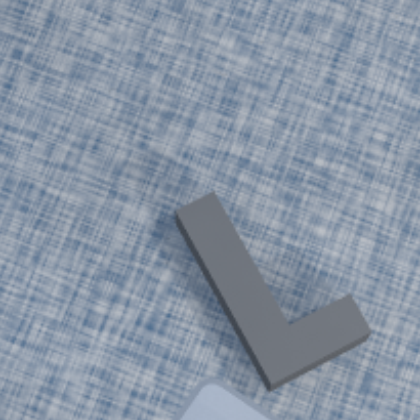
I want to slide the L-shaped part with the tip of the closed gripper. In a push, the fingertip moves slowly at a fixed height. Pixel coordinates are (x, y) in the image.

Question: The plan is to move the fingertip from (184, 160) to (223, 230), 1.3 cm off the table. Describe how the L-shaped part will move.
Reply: It slides along with almost no turn.
